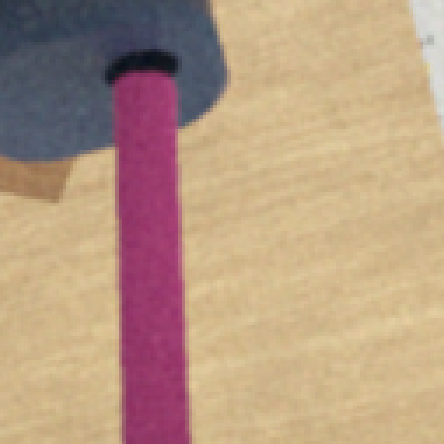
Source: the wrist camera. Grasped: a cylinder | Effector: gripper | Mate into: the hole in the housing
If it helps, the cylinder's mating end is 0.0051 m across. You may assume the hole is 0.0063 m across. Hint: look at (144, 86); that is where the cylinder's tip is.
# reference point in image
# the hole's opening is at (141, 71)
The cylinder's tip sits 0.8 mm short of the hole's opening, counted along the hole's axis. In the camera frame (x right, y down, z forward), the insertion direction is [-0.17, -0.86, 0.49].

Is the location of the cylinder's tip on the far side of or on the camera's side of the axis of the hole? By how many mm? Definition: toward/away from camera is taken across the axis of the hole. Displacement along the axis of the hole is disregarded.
1.3 mm to the far side
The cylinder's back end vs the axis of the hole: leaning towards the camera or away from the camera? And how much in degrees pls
4 degrees away
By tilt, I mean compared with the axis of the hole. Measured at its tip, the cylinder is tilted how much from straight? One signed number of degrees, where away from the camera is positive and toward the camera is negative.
-4°
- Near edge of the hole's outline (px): (137, 50)
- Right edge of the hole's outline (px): (179, 63)
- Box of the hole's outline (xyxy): [103, 49, 179, 91]
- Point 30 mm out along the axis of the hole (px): (213, 425)
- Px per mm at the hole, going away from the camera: 6.5
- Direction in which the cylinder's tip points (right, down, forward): [-0.03, -0.91, 0.41]
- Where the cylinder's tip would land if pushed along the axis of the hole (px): (142, 79)
